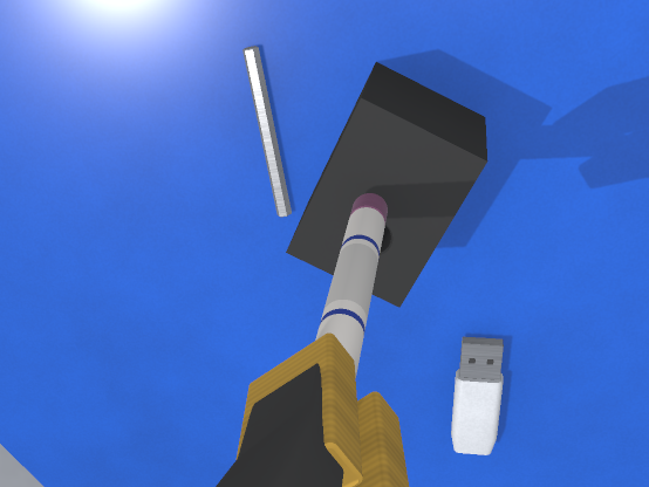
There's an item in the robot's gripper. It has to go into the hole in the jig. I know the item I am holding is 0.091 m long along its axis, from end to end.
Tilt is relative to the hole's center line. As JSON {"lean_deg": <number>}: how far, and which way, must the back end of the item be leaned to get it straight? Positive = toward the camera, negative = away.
{"lean_deg": 2}
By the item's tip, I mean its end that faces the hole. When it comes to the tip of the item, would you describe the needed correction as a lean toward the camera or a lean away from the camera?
Away
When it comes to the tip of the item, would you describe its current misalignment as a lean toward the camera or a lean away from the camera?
Toward
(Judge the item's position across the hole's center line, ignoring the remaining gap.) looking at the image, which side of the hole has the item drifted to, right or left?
left
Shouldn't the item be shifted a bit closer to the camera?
No
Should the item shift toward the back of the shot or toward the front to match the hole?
Toward the back
